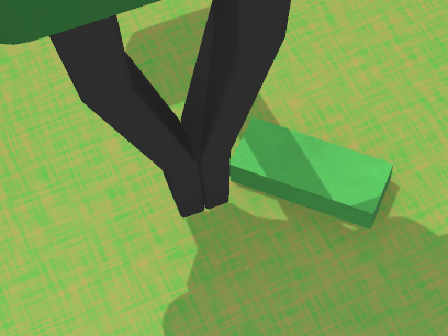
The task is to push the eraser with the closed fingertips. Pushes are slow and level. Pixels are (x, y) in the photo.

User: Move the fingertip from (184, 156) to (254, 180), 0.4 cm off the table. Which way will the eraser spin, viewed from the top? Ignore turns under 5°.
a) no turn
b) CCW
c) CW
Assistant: b
